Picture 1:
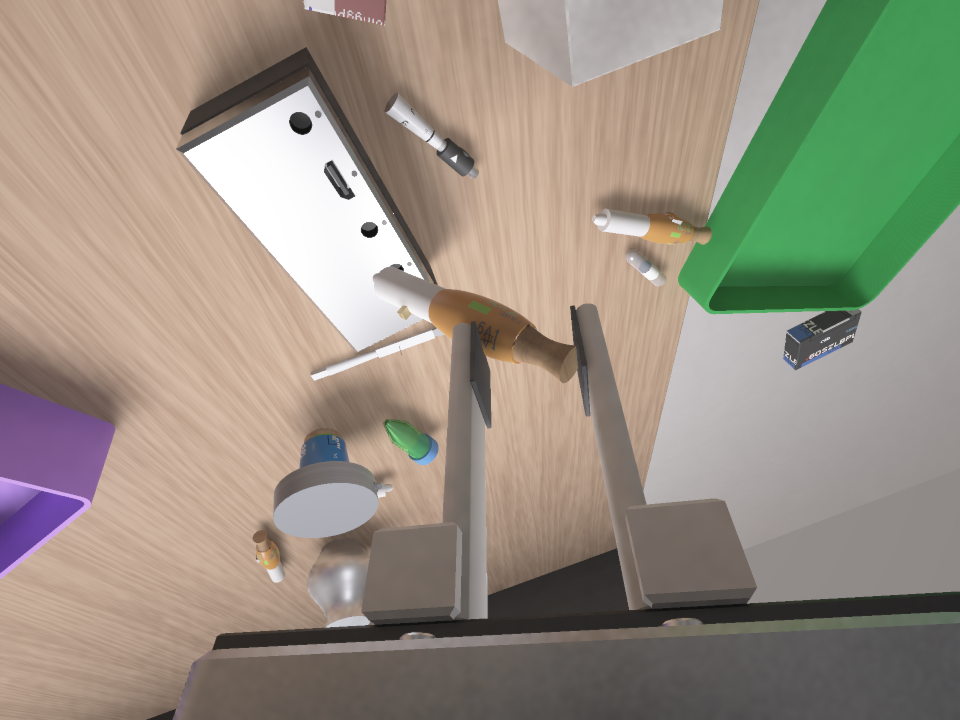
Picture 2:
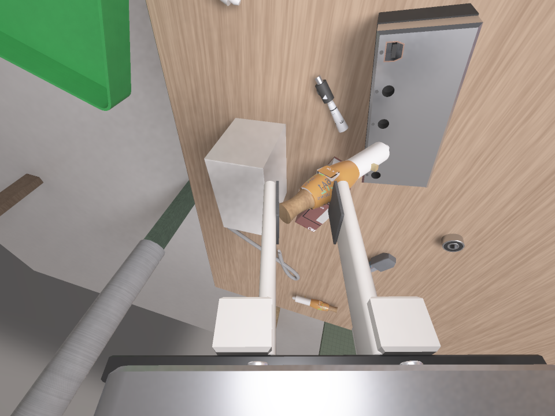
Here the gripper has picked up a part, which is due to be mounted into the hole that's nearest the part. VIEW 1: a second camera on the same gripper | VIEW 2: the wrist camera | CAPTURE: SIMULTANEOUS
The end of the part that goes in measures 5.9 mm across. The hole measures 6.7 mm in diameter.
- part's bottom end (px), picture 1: x=376, y=278
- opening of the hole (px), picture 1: x=369, y=230
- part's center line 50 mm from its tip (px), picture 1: x=489, y=328
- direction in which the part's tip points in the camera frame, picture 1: [-0.75, -0.38, 0.54]
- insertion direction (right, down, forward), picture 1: [-0.28, -0.67, 0.68]
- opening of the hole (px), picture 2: x=383, y=124
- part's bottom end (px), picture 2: x=386, y=147
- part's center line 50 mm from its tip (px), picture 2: x=324, y=186
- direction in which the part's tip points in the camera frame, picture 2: [0.76, -0.47, 0.44]
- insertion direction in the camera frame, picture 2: [0.28, -0.71, 0.64]
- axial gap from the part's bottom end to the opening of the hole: 29 mm
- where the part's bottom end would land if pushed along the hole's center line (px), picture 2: x=387, y=121
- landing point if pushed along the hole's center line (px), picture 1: x=366, y=236
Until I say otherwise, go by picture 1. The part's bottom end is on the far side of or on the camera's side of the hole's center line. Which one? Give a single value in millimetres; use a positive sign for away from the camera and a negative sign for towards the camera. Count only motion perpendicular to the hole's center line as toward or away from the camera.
+2
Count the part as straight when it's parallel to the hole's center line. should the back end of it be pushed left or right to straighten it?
left
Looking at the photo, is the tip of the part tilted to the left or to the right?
To the left.
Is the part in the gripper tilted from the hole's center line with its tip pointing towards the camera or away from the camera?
away
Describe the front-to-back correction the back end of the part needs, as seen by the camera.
Leaning away from the camera
